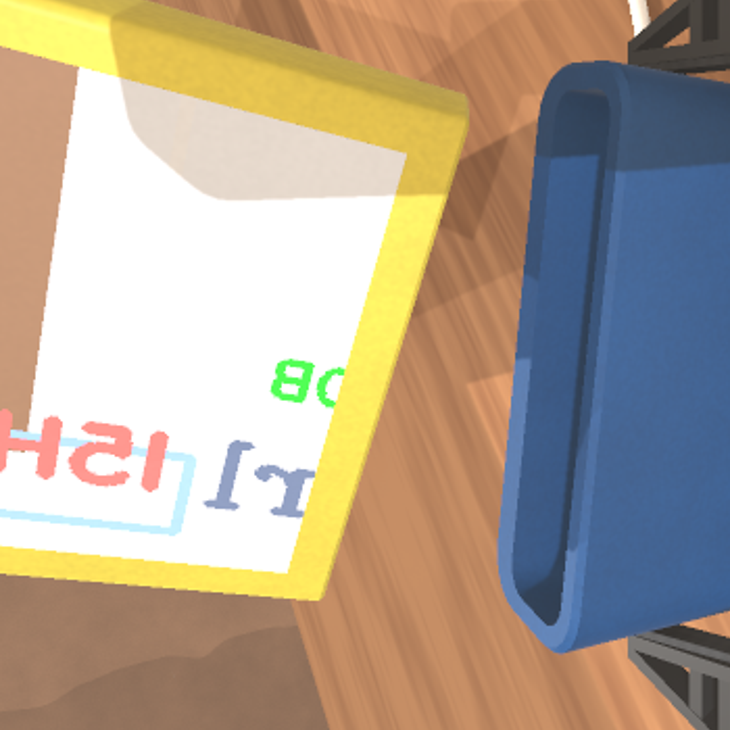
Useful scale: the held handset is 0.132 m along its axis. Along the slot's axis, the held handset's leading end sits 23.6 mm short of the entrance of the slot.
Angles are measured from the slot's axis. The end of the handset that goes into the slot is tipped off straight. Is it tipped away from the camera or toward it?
toward
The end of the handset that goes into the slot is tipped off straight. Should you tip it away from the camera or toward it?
away
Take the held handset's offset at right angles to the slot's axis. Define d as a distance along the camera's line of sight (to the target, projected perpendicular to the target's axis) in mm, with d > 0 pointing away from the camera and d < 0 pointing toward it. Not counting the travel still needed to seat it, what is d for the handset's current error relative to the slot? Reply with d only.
-3.3
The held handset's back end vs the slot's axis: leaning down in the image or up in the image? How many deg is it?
up, 13°
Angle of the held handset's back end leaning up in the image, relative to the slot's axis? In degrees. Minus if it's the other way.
13
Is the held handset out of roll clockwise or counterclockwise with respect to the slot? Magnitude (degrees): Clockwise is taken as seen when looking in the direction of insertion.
clockwise, 22°
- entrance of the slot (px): (557, 354)
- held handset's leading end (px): (390, 366)
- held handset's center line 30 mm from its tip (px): (98, 313)
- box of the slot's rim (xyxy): [513, 89, 607, 623]
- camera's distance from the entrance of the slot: 12.1 cm
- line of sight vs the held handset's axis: 85°
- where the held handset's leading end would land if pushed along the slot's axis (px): (569, 359)
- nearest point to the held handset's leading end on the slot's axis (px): (381, 361)
